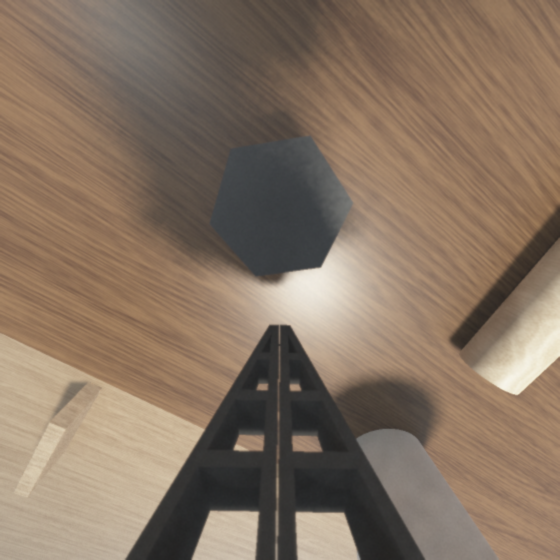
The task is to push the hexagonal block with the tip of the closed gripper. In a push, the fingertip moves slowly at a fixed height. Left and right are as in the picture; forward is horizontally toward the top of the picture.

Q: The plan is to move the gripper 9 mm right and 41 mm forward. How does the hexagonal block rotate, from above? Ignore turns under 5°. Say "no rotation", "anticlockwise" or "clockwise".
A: anticlockwise
